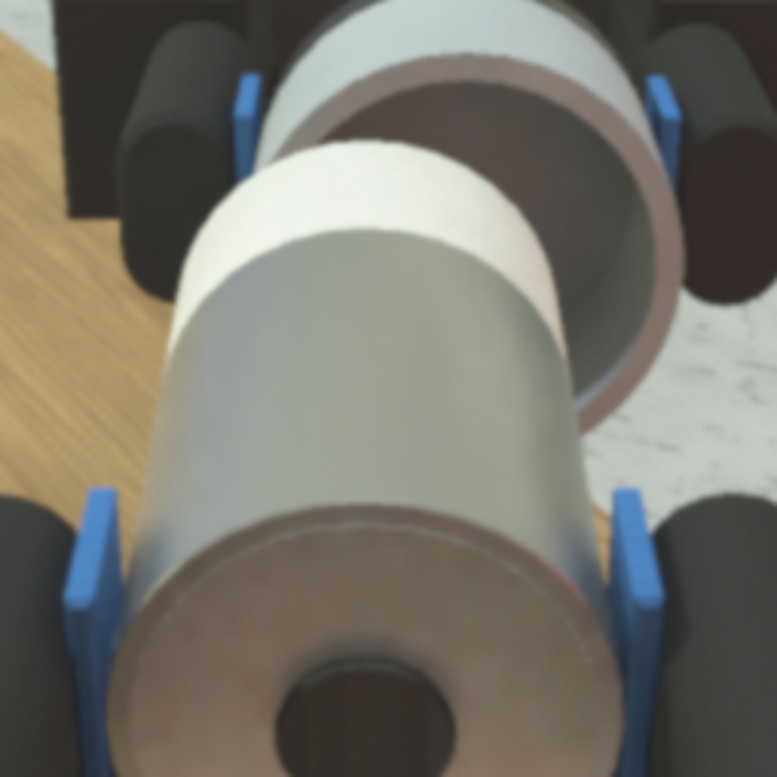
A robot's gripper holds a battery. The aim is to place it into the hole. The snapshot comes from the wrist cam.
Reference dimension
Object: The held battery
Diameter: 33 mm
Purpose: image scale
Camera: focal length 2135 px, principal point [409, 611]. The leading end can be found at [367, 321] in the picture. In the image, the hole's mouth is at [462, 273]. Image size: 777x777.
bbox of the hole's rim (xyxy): [269, 81, 656, 447]
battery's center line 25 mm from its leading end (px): [366, 458]
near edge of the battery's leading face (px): [360, 140]
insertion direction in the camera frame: [-0.01, -0.49, 0.87]
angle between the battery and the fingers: 0.0 deg
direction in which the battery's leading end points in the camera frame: [-0.01, -0.54, 0.84]
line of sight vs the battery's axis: 24.7 deg
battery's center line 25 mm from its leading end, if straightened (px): [364, 443]
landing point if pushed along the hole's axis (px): [368, 272]
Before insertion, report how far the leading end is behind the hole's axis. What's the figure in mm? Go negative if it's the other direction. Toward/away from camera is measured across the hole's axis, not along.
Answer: 0
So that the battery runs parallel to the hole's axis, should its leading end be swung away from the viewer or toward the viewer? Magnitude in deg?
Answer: 2.9 deg away
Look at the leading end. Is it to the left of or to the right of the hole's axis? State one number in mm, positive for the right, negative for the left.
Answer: -9
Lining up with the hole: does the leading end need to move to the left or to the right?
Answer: right
